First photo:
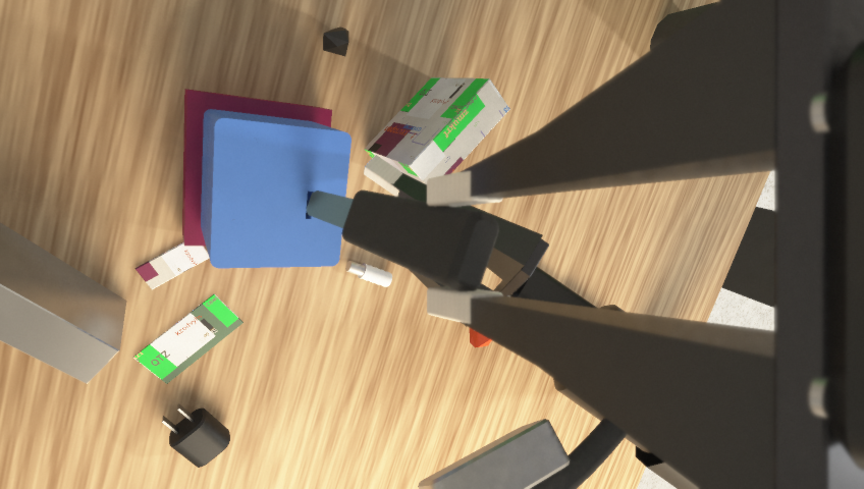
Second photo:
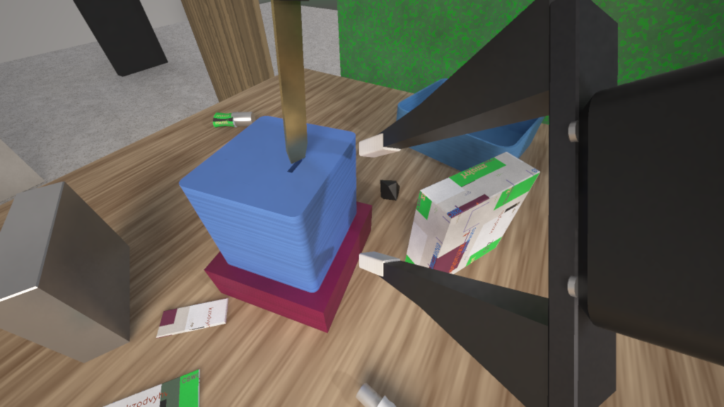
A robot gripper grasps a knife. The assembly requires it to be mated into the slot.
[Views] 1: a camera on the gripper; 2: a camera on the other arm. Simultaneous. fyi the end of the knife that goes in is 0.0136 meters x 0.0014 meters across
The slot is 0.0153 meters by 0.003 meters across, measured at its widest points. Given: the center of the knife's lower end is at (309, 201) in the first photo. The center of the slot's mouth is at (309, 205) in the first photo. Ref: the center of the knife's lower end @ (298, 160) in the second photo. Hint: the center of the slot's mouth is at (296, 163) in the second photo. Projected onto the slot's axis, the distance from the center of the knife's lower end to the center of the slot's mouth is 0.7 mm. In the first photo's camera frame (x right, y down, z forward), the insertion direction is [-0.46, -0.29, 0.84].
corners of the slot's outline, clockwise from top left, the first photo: (307, 191), (313, 191), (310, 219), (305, 219)
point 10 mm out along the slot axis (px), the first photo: (314, 209)
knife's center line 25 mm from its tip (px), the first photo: (324, 206)
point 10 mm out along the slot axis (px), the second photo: (293, 147)
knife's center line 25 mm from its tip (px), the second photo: (294, 114)
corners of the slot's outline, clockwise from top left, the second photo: (301, 155), (305, 156), (292, 172), (286, 171)
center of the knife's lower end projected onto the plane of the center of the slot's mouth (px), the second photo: (298, 161)
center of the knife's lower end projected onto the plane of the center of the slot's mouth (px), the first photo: (309, 201)
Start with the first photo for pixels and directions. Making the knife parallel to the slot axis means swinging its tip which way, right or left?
right
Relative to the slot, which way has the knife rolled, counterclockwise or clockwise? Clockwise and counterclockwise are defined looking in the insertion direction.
clockwise
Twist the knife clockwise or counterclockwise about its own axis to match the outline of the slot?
counterclockwise
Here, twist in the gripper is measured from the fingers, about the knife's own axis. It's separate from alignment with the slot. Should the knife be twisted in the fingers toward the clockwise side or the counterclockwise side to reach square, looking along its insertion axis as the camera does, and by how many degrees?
the counterclockwise side, 17 degrees
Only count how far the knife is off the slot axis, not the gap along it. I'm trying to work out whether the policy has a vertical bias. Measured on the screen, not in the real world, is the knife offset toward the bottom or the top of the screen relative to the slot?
Top
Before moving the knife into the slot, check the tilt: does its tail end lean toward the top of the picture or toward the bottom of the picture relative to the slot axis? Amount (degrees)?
7° up
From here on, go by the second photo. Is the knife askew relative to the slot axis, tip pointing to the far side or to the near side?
near side
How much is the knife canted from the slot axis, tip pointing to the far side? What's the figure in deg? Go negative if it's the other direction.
-5
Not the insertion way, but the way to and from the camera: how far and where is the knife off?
1.9 mm too far from the camera
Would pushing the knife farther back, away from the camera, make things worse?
Yes
